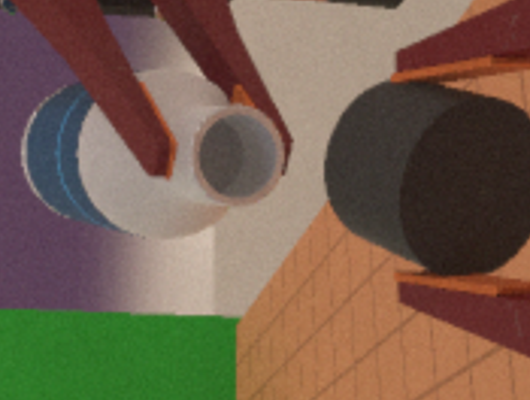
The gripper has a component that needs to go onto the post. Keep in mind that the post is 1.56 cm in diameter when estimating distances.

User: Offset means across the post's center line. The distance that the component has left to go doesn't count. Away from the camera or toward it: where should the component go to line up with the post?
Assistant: Toward it

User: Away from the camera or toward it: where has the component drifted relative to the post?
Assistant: Away from it

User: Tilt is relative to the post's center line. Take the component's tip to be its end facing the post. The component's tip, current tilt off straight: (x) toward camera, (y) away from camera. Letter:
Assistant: x

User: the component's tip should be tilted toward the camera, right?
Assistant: no

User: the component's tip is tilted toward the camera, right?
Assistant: yes

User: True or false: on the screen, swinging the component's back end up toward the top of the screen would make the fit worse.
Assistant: False
